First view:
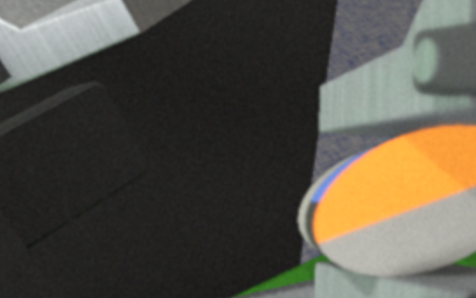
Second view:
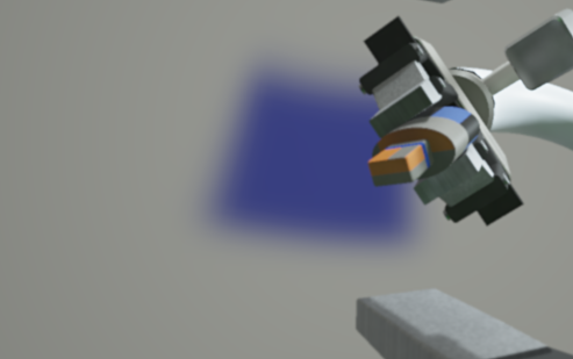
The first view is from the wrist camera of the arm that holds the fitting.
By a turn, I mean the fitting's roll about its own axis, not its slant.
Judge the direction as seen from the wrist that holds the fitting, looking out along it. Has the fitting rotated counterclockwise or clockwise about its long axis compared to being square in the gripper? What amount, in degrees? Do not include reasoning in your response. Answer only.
counterclockwise, 21.0°

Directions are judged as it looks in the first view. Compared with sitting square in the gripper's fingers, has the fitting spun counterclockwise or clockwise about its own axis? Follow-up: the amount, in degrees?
counterclockwise, 21.0°
